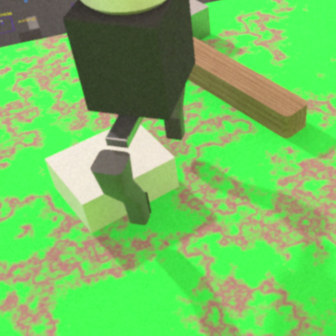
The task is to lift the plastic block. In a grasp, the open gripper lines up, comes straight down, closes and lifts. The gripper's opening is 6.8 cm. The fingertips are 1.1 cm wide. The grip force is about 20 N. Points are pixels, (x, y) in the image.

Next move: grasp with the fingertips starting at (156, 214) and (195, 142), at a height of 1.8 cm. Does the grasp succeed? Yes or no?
No
